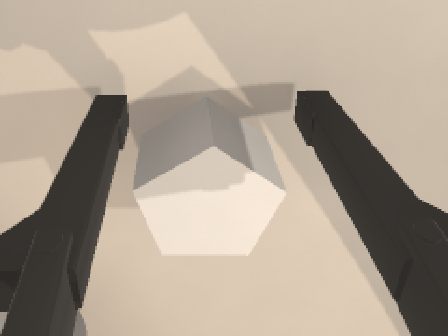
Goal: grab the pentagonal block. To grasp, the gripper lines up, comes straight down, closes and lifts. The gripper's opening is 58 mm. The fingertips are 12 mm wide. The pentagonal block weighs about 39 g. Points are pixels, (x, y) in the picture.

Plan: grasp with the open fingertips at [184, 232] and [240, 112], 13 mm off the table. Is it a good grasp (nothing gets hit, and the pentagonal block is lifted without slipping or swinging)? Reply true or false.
true
